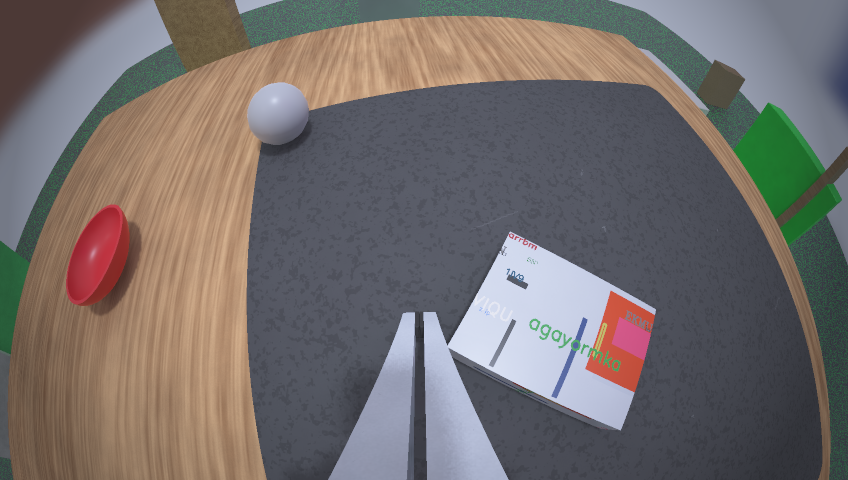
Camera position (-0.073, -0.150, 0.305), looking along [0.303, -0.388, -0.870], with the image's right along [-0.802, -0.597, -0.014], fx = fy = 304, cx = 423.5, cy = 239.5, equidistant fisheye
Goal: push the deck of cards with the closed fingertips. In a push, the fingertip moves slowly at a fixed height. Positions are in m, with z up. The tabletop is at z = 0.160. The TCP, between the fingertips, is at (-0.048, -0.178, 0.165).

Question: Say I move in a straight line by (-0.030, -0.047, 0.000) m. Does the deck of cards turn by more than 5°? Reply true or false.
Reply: true

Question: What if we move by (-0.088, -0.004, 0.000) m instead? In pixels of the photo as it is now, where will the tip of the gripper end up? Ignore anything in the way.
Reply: (574, 407)
